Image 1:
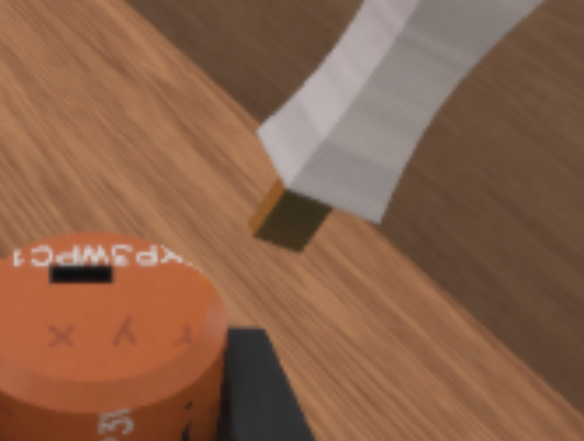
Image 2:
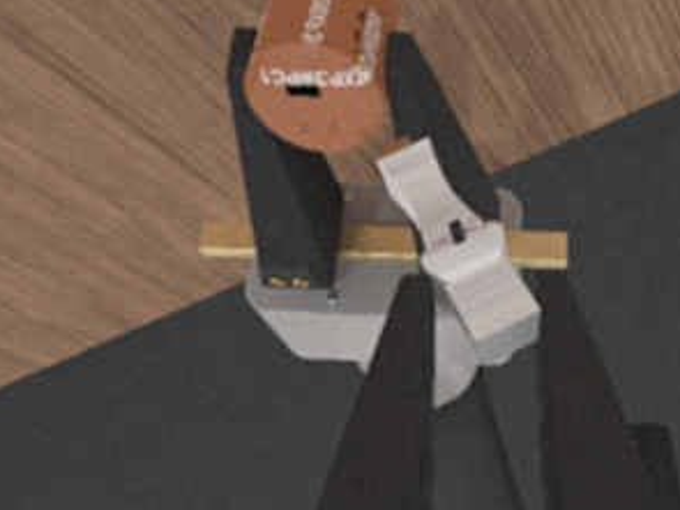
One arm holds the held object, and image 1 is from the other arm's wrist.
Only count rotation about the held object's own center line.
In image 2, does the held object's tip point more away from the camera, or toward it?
Away
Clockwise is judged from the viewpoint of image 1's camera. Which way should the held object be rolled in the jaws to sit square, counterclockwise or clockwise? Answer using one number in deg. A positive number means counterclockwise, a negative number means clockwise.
-10
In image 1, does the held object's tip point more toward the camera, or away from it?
Away
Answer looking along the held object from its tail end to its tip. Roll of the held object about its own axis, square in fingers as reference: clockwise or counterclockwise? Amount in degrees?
Counterclockwise, 10°
